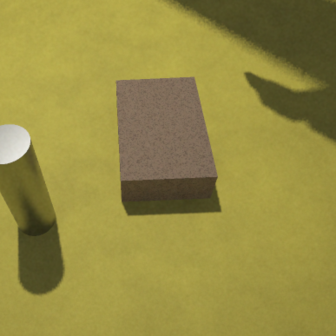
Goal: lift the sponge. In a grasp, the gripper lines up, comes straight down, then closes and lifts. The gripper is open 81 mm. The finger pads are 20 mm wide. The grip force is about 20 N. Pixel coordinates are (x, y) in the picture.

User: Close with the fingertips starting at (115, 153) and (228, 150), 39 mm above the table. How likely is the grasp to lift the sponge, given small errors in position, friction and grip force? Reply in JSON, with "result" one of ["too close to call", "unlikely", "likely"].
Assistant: {"result": "unlikely"}
